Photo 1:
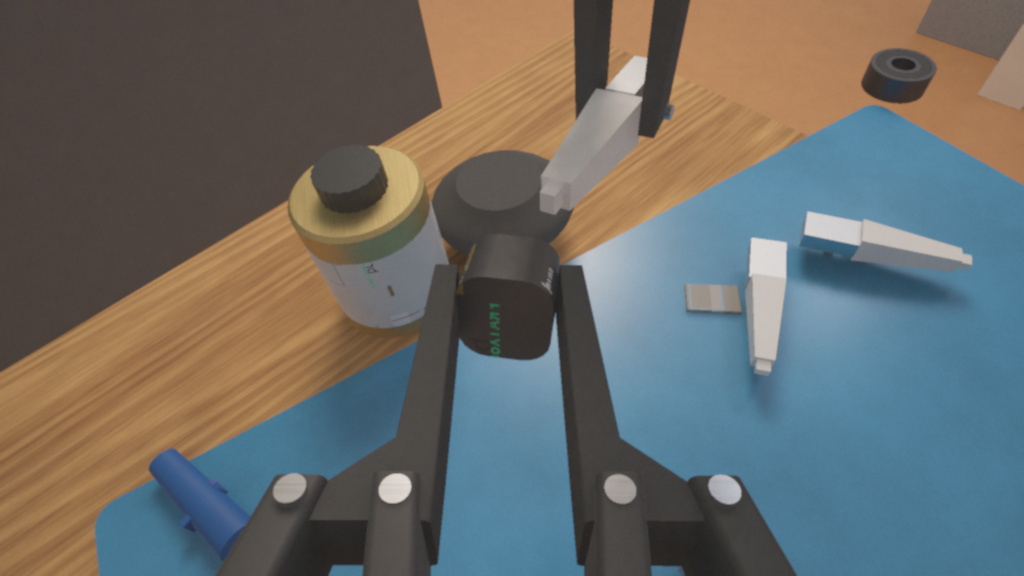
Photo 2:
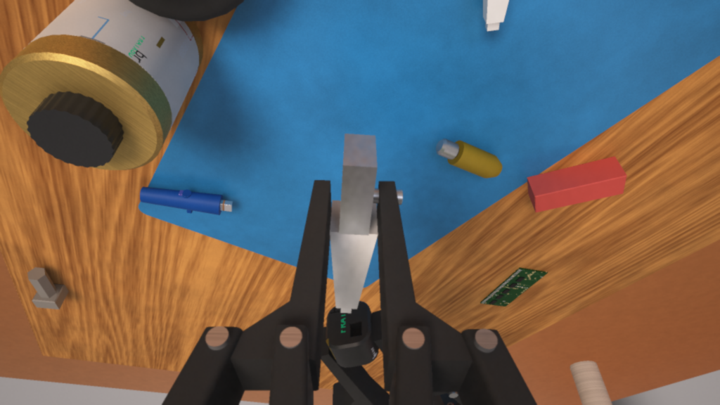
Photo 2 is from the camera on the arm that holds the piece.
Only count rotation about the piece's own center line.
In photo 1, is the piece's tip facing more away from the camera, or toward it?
toward
